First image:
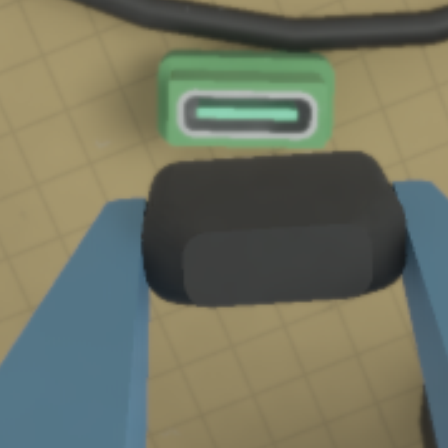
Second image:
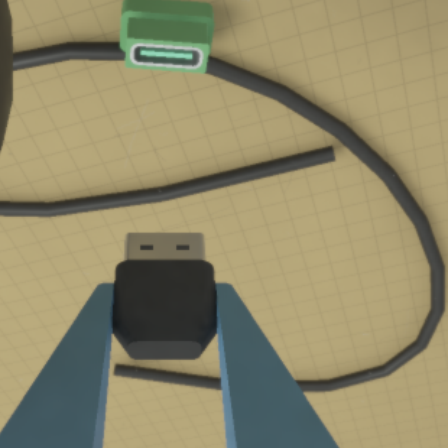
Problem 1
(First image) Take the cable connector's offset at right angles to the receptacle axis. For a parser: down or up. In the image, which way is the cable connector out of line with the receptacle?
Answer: up

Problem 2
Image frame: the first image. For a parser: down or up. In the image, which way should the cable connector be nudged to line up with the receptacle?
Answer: down

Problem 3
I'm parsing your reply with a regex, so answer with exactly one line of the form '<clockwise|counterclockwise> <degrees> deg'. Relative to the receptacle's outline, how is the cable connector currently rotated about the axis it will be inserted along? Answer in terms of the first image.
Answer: counterclockwise 4.9 deg

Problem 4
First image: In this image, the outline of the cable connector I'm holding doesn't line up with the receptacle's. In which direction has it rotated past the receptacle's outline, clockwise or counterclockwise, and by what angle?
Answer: Counterclockwise, 4.9°.

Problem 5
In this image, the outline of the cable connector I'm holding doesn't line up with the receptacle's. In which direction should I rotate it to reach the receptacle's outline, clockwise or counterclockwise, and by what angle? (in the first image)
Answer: Clockwise, 4.9°.
